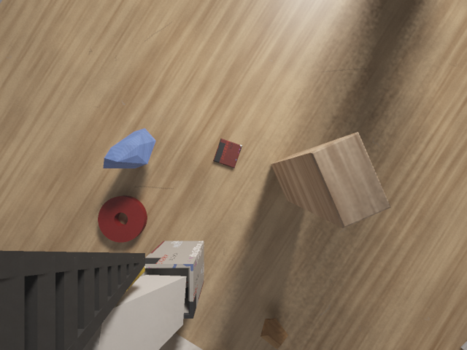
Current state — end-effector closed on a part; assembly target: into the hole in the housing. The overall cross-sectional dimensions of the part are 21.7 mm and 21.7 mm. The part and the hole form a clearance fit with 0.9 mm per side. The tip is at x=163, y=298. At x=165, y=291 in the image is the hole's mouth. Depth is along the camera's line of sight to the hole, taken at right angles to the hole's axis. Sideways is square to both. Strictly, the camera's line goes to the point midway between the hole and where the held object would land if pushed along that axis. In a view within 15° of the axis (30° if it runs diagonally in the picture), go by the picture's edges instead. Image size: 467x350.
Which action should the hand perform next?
Swing the part's rear end 14° right and 11° to the far side, pivoting on its tip. Move the part 1.0 mm left and 1.3 mm to the near side. Then guide it straight in.
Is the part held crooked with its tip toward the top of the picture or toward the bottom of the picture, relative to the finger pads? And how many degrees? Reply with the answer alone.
16° down
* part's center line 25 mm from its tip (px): x=138, y=313
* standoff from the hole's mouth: 4.4 mm
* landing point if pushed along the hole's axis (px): x=166, y=294
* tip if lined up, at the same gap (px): x=163, y=295
